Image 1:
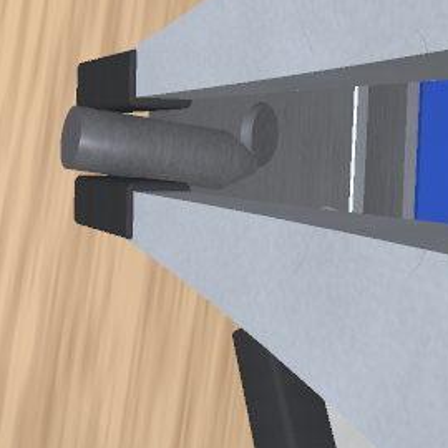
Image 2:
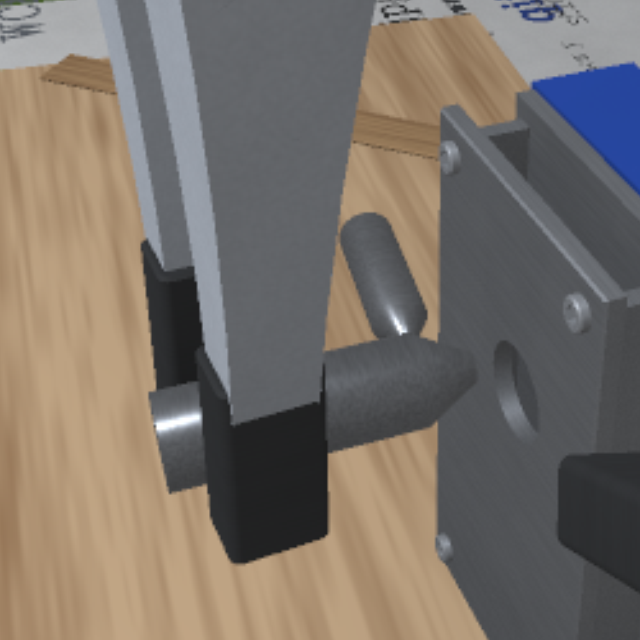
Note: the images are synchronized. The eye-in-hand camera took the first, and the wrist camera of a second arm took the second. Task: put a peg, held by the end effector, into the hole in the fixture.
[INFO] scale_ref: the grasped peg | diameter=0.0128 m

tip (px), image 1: (252, 164)
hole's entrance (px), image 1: (258, 134)
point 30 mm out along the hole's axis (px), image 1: (143, 126)
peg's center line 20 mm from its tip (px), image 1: (167, 151)
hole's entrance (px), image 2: (515, 392)
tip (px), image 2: (472, 366)
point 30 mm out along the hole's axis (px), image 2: (317, 448)
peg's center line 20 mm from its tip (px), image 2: (325, 402)
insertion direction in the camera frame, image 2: [0.90, -0.21, 0.38]
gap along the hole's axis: 10 mm
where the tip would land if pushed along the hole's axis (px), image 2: (541, 348)
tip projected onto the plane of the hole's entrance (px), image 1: (293, 167)

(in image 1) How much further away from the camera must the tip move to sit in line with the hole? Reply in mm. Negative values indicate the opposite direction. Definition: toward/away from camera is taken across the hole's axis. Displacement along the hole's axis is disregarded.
+14

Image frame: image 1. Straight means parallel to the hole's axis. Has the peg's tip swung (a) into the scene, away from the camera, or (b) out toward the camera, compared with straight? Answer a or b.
b

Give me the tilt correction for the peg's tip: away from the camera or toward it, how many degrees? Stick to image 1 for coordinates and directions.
Away from the camera, 2°

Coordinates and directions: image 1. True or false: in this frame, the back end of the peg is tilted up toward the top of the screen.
True

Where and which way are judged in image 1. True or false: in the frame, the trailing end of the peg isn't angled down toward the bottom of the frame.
True

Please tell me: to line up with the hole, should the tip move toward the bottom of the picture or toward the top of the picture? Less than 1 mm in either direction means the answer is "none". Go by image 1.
up

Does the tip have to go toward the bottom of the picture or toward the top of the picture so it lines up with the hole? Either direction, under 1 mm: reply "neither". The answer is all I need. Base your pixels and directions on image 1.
up

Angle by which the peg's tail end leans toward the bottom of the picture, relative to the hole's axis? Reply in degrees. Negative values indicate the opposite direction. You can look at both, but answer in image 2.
-2

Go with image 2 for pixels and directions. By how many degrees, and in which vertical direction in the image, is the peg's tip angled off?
2° down

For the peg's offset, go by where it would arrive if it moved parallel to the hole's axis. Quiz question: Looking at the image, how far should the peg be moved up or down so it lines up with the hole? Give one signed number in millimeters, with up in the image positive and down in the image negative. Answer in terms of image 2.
-5 mm

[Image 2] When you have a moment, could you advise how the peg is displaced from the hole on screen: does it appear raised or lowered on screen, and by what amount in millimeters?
Raised, 5 mm

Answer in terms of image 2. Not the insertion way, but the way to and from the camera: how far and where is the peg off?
14 mm too close to the camera
